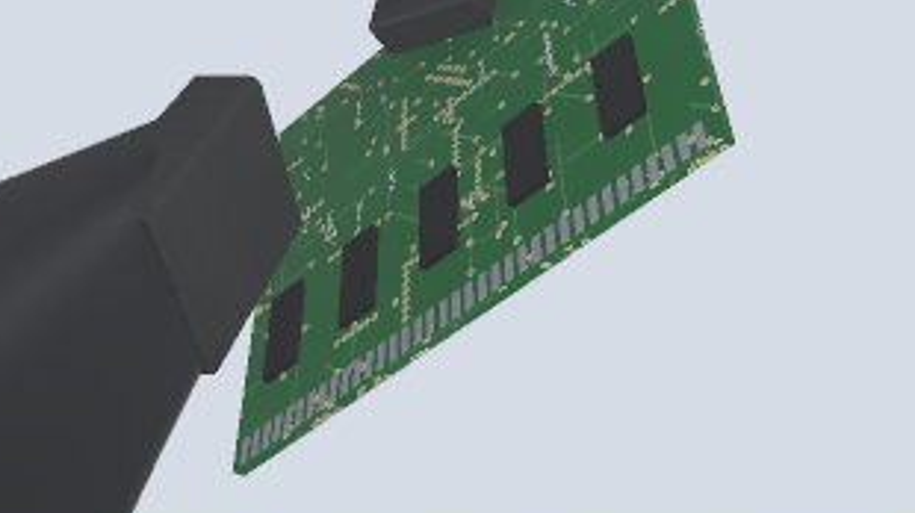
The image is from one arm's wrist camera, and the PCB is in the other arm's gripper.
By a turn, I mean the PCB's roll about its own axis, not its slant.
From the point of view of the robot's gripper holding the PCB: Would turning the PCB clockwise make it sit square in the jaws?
No
